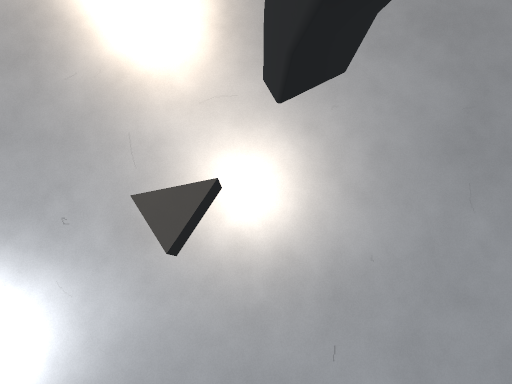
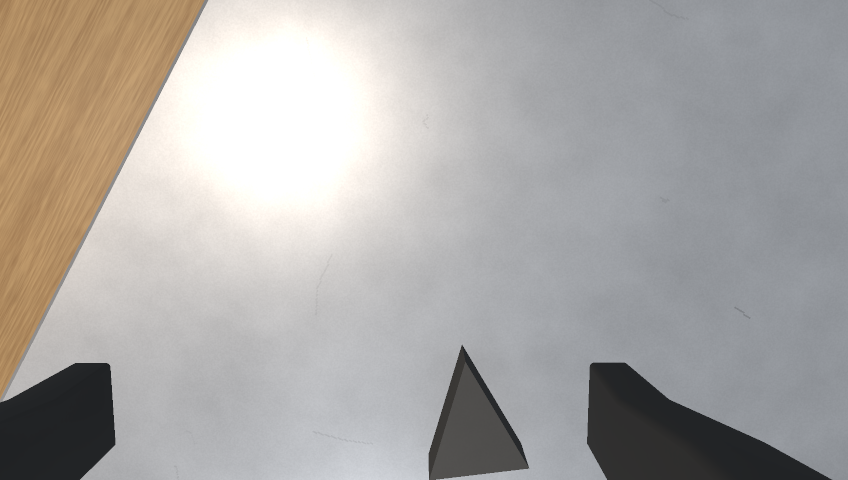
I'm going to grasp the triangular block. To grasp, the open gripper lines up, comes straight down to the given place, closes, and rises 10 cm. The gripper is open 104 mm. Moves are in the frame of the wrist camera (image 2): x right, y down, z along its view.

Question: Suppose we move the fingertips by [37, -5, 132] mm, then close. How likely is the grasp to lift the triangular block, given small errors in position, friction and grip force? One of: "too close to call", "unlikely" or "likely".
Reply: unlikely

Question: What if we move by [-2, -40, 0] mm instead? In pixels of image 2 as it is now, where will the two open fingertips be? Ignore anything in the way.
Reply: [102, 222] and [577, 222]

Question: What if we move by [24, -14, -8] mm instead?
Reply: [213, 344] and [714, 344]
